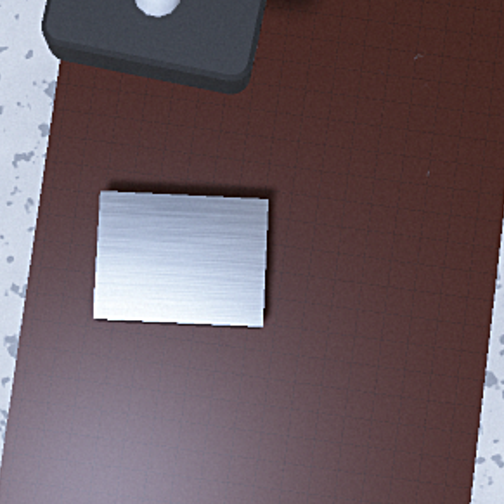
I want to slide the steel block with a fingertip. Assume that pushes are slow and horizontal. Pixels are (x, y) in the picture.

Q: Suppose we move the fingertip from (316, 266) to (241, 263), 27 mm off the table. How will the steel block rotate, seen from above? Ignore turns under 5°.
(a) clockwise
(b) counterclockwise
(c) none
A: c
